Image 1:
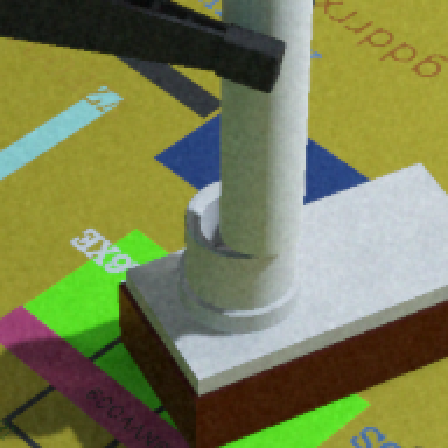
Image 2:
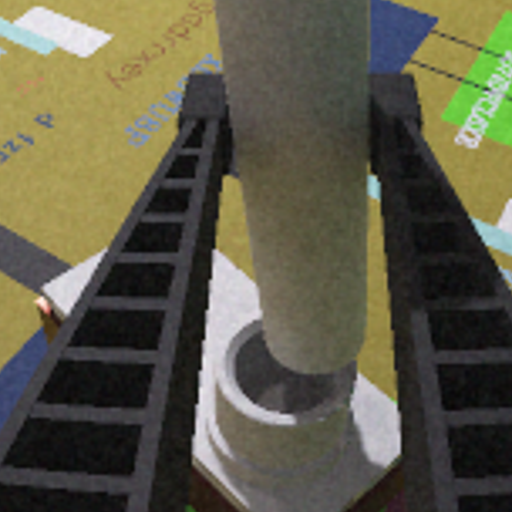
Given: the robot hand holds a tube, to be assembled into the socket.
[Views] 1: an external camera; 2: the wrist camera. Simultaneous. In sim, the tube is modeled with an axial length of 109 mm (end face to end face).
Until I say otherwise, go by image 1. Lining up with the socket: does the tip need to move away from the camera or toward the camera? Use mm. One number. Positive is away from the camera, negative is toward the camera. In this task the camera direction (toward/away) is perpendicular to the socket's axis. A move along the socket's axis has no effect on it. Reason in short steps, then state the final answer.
Image 1: tip at (261, 230), socket at (241, 216)
Image 2: tip at (315, 330), socket at (286, 364)
Let g be the gap along the axis, d the offset away from image 1's camera, and s the offset to the right in image 1
s ≈ 5.2 mm
In image 1 it looks -3.5 mm out along the axis: 0.71 g + 0.7 d - 0.01 s = -3.5
In image 2 it looks 5.2 mm across the axis (right is positive): -0.93 d - 0.37 s = 5.2
Solving: g = 2.7 mm, d = -7.7 mm
Answer: +7.7
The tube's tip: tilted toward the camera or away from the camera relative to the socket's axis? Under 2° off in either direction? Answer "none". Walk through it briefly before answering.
Tip at (261, 230)
50 mm back along its center line: (265, 62)
If it were straight, that would be at (266, 80)
The difference has a component of 19.9 px away from the camera
At about 2.78 px/mm, that's 19.9 / 2.78 = 7.2 mm
Its upper end leans asin(7.2 / 50) = 8° that way, so its tip points toward the camera
Answer: toward
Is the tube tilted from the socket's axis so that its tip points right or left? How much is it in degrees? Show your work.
Tip at (261, 230)
50 mm back along its center line: (265, 62)
If it were straight, that would be at (266, 80)
The difference has a component of 1.8 px left
At about 4.16 px/mm, that's 1.8 / 4.16 = 0.4 mm
Its upper end leans asin(0.4 / 50) = 0° that way
Answer: 0°
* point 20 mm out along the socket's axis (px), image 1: (242, 160)
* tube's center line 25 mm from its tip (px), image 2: (310, 260)
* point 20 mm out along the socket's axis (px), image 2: (293, 308)
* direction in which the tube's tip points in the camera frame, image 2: [0.04, 0.73, 0.68]
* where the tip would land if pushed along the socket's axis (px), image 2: (314, 337)
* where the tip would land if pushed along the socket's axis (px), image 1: (260, 238)
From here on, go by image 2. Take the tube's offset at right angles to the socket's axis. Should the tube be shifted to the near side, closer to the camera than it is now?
Yes
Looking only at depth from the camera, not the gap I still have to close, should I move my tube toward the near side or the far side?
Toward the near side.
